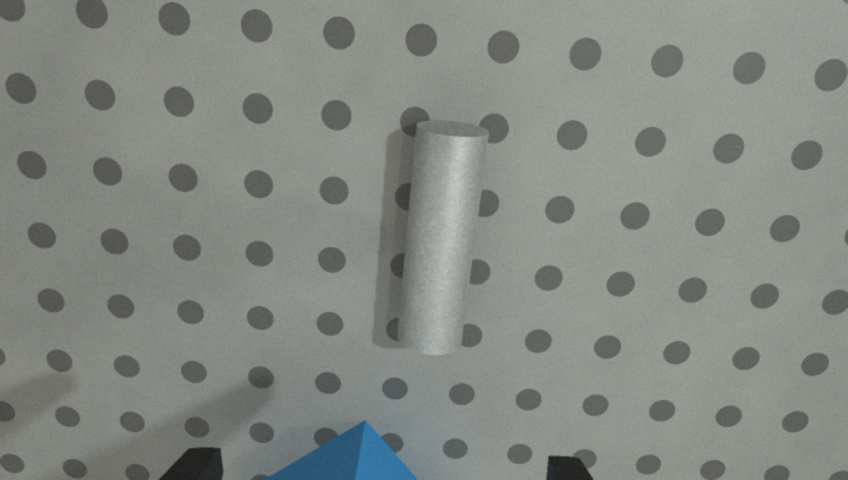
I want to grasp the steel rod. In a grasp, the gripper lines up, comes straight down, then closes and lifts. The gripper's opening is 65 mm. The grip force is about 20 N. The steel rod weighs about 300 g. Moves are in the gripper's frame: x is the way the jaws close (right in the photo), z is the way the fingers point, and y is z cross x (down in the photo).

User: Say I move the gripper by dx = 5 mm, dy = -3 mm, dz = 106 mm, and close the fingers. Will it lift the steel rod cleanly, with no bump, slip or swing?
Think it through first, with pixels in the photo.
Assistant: Open fingertips: (330, 248) and (517, 252)
Their height above the table: 20 mm
Way in: clear.
The fingers overlap it by 5 mm from their tips.
They meet a corner or a slope.
That's too steep for friction to hold.
Answer: No.
